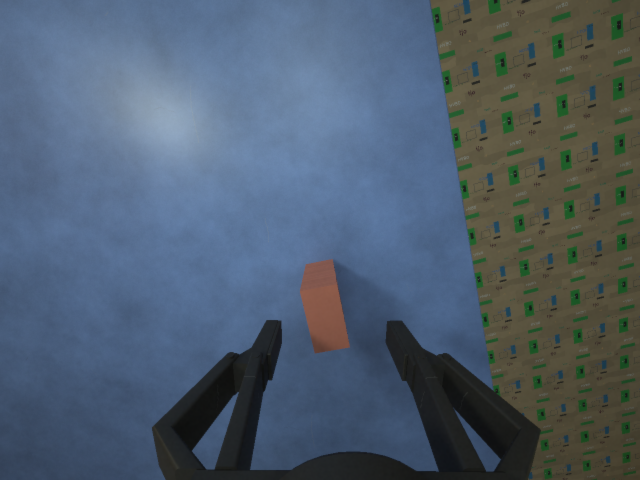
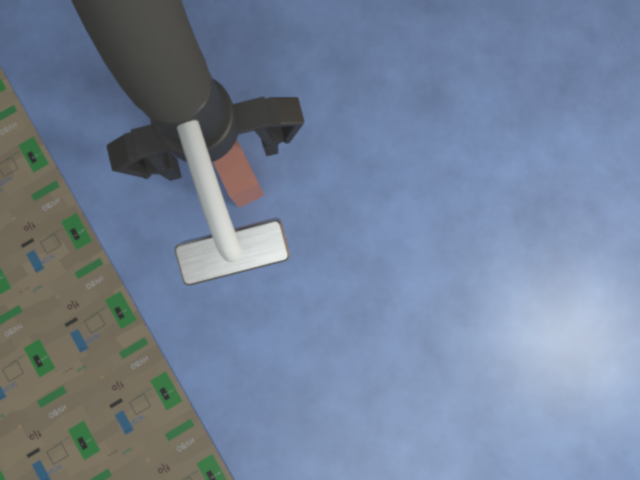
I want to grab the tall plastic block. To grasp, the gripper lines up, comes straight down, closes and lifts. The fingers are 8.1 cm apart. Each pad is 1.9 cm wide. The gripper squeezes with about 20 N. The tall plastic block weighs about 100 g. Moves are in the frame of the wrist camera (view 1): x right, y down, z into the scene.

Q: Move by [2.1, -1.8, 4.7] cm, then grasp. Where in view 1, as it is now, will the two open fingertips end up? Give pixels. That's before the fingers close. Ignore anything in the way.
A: [311, 293] and [392, 293]

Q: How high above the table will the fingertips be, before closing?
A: 2.3 cm

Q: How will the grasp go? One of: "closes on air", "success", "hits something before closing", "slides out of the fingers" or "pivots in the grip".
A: hits something before closing

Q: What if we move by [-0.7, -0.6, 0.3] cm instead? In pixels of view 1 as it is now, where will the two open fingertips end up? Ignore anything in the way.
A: [273, 322] and [375, 322]

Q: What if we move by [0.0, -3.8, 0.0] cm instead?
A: [281, 282] and [386, 282]

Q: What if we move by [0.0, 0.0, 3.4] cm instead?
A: [288, 316] and [375, 316]

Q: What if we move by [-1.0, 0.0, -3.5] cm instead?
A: [256, 354] and [387, 354]

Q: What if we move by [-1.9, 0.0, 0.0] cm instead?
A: [257, 331] and [361, 331]

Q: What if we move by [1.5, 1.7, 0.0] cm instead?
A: [300, 352] and [404, 353]

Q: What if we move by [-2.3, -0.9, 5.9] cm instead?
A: [269, 299] and [347, 299]

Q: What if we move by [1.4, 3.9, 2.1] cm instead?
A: [302, 365] and [394, 365]
